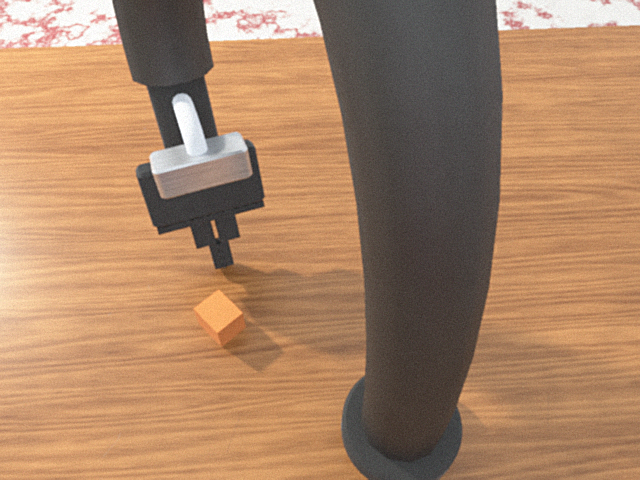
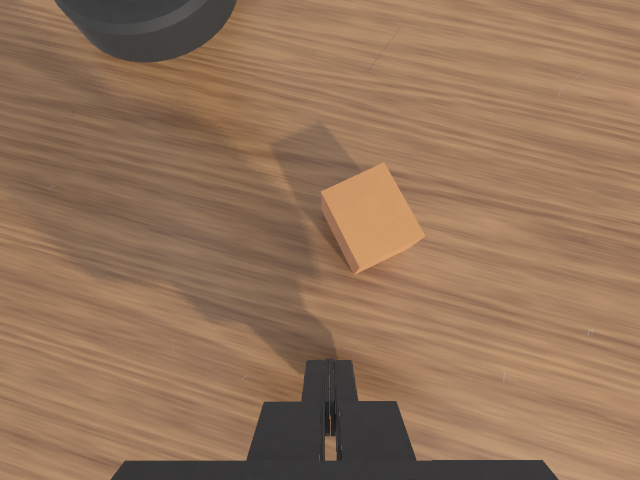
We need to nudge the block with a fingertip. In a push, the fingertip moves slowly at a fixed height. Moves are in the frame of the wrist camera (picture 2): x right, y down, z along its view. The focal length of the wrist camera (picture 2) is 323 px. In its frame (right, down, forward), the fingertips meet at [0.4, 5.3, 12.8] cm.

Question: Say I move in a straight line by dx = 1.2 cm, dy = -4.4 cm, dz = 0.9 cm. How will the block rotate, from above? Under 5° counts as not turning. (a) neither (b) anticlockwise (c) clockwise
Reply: a
